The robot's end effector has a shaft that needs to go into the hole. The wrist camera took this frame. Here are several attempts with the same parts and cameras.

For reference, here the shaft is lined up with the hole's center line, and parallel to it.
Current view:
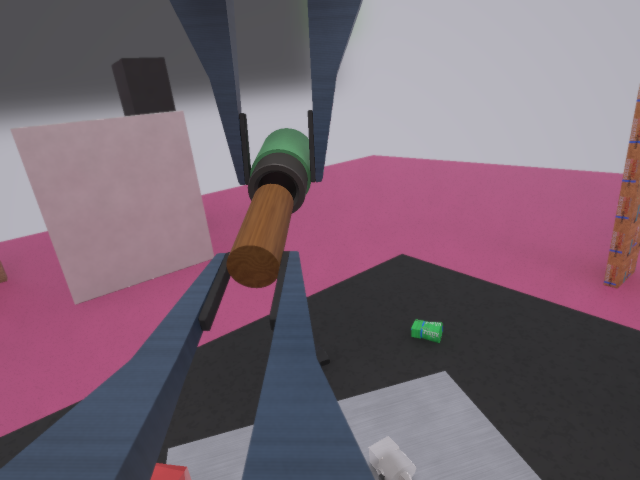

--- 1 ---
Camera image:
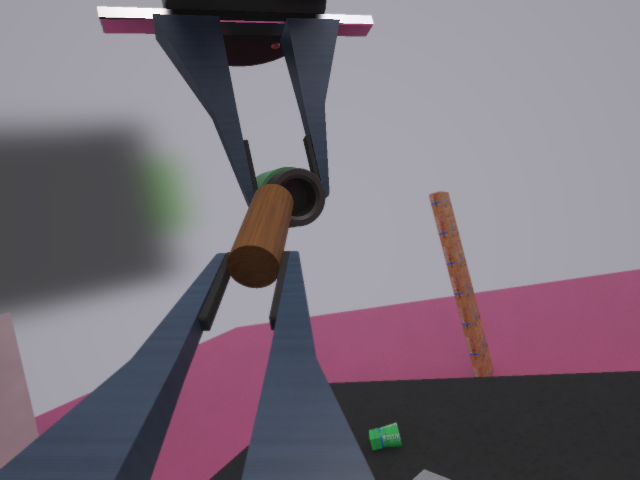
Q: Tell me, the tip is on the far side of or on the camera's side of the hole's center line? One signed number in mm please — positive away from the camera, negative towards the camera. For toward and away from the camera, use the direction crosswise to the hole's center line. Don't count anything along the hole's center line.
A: -12.2
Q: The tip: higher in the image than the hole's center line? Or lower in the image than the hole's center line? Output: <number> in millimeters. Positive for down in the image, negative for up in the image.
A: 2.2
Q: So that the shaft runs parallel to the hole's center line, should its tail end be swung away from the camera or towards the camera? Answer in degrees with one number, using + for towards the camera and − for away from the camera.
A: -23.0
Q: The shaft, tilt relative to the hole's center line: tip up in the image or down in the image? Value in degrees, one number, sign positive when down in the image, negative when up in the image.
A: -26.6
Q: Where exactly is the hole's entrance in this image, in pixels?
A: (298, 197)

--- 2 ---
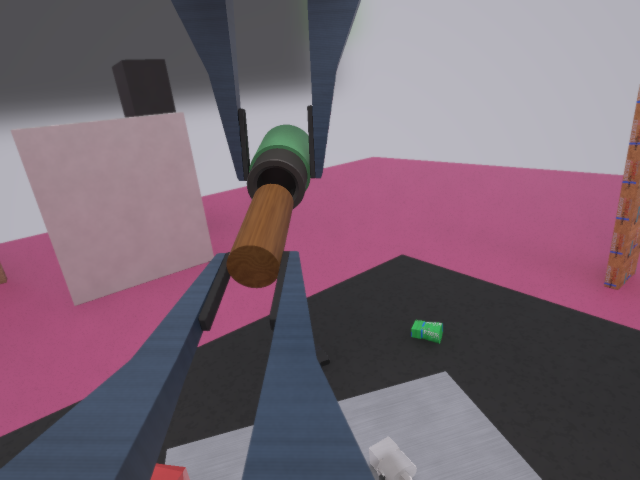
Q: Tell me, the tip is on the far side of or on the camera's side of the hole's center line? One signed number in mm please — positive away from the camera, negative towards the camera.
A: 2.0
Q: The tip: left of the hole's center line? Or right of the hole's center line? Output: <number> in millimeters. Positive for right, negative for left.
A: 0.8
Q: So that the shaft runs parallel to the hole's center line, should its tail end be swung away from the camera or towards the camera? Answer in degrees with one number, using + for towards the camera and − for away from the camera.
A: 0.2
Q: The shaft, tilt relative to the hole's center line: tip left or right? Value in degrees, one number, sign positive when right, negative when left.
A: -0.1
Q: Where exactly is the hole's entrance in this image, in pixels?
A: (275, 187)

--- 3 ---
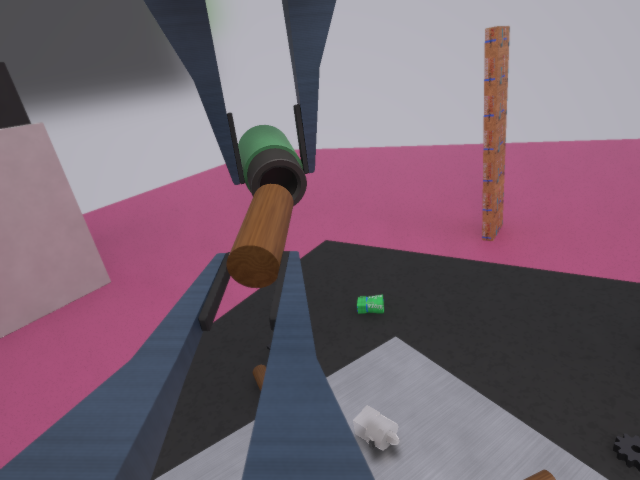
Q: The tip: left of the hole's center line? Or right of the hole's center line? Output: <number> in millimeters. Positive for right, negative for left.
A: -4.8
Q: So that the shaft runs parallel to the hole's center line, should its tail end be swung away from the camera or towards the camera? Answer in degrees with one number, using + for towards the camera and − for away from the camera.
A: -5.7
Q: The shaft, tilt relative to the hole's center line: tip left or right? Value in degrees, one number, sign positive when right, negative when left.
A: 16.6
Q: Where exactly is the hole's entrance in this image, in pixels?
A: (279, 186)

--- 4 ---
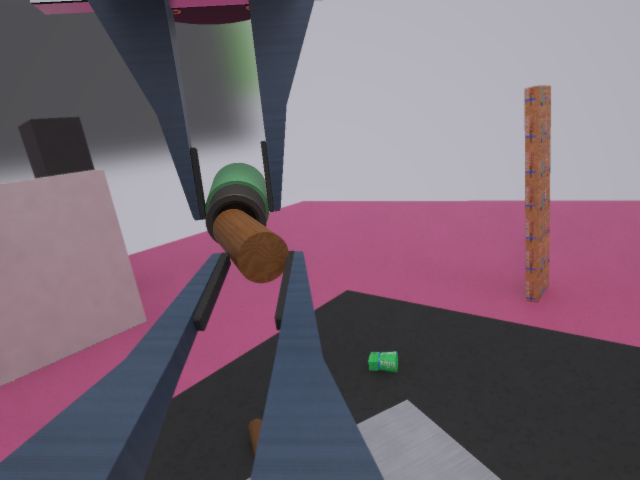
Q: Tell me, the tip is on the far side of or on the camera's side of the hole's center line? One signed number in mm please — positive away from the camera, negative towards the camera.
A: 1.6
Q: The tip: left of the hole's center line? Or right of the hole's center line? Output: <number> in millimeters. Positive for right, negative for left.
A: -1.0
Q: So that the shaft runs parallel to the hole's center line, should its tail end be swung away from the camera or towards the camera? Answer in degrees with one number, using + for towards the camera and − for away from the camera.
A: -13.1
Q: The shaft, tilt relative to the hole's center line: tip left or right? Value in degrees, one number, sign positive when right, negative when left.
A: -13.4
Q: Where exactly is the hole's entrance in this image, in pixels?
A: (236, 222)
